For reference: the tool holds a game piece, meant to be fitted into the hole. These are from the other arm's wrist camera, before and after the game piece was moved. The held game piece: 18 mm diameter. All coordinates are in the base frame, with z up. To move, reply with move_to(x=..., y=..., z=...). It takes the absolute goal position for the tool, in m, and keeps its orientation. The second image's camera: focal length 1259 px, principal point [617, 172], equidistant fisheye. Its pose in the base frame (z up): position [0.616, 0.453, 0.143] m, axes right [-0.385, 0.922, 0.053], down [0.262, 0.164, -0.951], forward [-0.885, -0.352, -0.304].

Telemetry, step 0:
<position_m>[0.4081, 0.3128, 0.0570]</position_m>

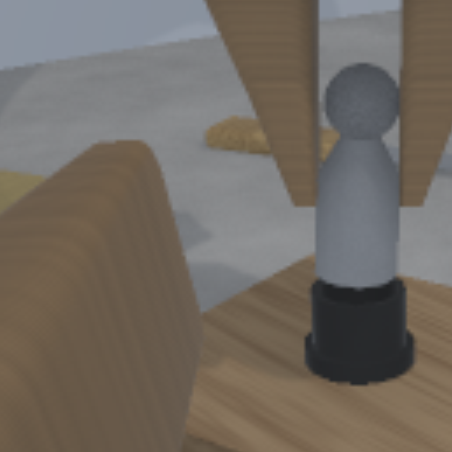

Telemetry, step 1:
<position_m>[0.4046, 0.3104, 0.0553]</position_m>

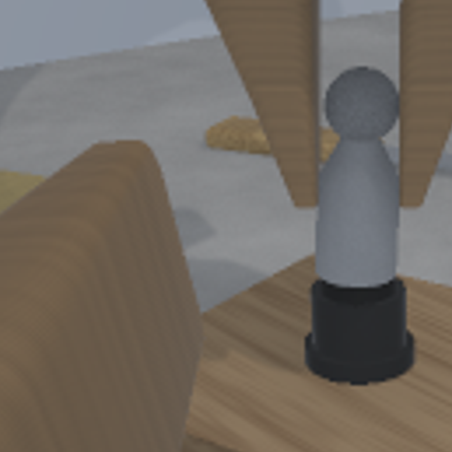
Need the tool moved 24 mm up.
move_to(x=0.4046, y=0.3104, z=0.0793)
